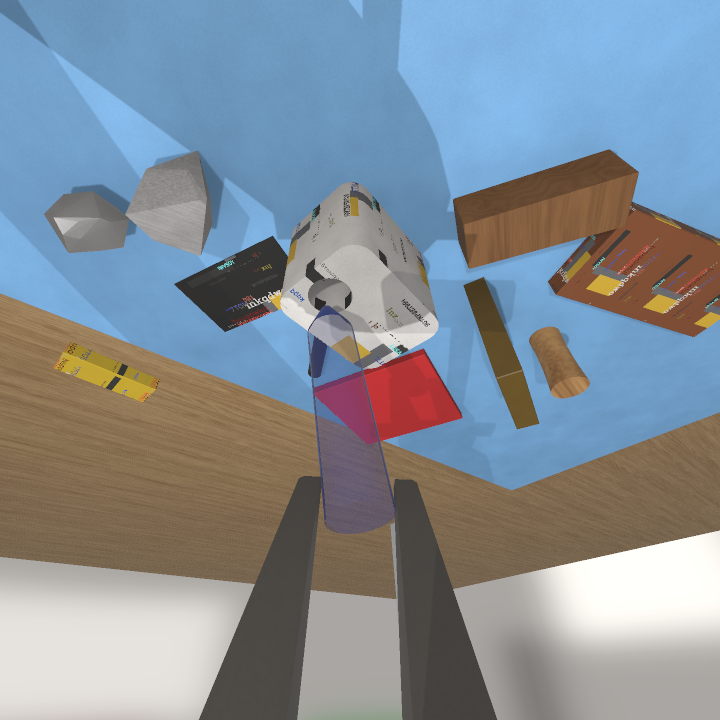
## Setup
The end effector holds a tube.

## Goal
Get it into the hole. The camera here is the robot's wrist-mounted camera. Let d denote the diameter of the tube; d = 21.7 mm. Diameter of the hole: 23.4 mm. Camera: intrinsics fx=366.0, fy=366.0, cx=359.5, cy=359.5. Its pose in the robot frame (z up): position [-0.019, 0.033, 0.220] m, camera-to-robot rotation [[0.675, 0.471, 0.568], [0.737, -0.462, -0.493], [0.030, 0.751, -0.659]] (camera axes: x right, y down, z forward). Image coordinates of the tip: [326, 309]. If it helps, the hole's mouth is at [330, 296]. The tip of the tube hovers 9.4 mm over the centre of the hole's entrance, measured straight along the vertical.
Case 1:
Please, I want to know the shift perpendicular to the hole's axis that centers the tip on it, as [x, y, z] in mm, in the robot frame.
[0.5, 1.8, 0.0]
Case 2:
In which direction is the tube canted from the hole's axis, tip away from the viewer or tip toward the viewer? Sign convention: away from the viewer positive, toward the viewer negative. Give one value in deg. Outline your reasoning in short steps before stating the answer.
Tip at [326, 309]
50 mm back along its center line: [338, 379]
If it were straight, that would be at [323, 388]
The difference has a component of 8.1 px toward the viewer
At about 1.47 px/mm, that's 8.1 / 1.47 = 5.5 mm
Its tail end leans asin(5.5 / 50) = 6° that way, so its tip points away from the viewer
Final answer: 6
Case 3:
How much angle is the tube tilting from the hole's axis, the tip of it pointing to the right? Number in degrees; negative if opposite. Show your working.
Tip at [326, 309]
50 mm back along its center line: [338, 379]
If it were straight, that would be at [323, 388]
The difference has a component of 14.6 px to the right
At about 2.41 px/mm, that's 14.6 / 2.41 = 6.1 mm
Its tail end leans asin(6.1 / 50) = 7° that way, so its tip points to the left
Final answer: -7
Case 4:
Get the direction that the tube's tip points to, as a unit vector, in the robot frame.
[-0.02, -0.16, -0.99]
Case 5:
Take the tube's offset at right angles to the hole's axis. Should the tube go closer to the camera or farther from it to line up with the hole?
Closer
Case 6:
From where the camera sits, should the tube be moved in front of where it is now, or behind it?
in front
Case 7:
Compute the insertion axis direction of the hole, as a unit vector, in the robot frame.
[0.00, 0.00, -1.00]
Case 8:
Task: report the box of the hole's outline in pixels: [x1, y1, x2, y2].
[308, 278, 352, 313]
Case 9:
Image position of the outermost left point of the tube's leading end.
[321, 309]
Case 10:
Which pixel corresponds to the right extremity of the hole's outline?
[352, 297]
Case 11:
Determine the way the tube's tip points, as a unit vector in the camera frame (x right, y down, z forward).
[-0.16, -0.67, 0.72]
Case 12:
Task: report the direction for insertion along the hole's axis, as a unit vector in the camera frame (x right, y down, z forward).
[-0.03, -0.75, 0.66]
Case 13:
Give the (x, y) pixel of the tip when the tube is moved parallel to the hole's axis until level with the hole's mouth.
[327, 297]
